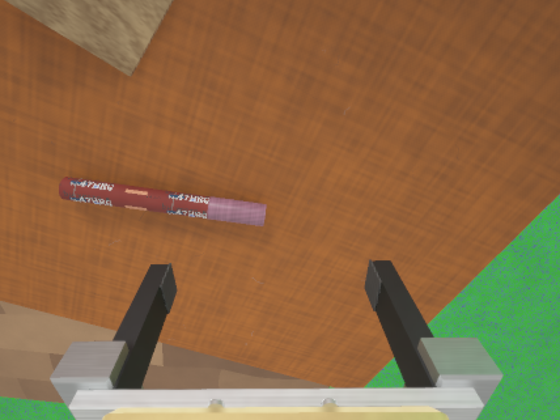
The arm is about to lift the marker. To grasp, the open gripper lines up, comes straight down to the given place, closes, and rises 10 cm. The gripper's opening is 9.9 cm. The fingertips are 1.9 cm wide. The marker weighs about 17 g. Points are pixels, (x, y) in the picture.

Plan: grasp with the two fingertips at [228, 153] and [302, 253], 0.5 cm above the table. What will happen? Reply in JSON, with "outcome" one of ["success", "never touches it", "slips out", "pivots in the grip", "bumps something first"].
{"outcome": "slips out"}
